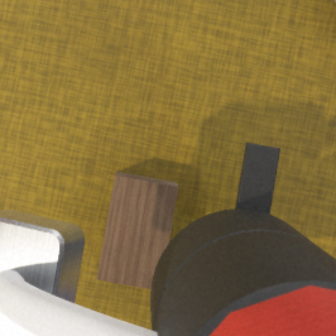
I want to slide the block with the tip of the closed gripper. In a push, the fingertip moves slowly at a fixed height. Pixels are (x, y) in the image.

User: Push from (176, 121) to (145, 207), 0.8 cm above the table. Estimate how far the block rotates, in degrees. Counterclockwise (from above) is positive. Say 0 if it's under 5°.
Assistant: 0

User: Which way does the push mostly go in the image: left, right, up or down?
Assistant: down
